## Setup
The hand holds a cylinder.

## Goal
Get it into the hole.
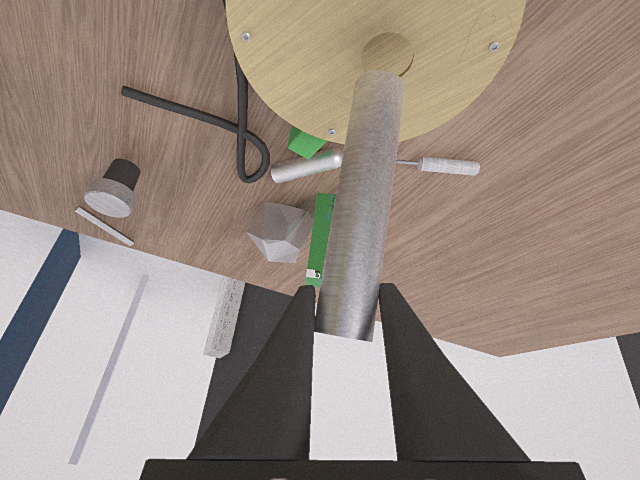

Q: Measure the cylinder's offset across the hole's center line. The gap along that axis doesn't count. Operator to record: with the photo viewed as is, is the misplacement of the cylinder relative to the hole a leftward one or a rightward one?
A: Leftward
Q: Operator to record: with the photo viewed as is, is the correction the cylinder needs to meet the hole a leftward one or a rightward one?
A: Rightward
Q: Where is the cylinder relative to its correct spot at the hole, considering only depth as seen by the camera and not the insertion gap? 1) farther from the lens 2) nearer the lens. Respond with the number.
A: 1
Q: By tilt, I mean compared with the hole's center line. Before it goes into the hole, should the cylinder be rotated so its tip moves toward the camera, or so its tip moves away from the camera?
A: It should be rotated so its tip moves away from the camera.
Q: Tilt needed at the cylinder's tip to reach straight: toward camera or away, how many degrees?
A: Away, 16°
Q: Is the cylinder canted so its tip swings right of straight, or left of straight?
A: Right
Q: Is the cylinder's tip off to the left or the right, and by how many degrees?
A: The right, 7°
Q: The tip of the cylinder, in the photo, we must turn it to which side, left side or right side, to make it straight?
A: left
